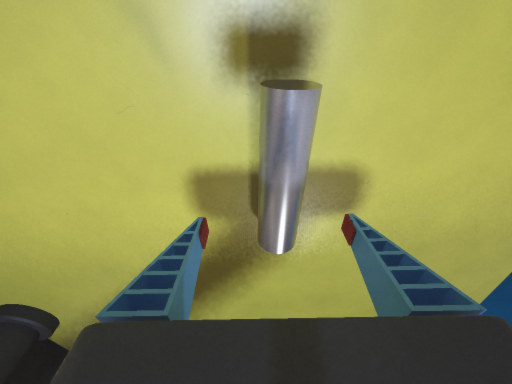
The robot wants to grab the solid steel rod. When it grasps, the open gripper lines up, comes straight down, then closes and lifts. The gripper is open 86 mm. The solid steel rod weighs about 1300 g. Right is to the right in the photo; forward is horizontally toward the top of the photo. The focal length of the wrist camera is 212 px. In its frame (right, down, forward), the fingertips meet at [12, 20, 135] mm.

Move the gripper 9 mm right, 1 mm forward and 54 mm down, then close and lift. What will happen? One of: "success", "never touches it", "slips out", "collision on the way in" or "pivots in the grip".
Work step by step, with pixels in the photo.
Open fingertips: [229, 177] and [332, 175]
Their height above the table: 15 mm
Way in: clear.
The fingers overlap it by 24 mm from their tips.
Width at the pads: 38 mm
Once gripped, the pads press on it head-on.
Weight: about 1300 g
Center of mass: [281, 179], 1 mm horizontally from the middle of where it's gripped
The pads can hold that.
Answer: success
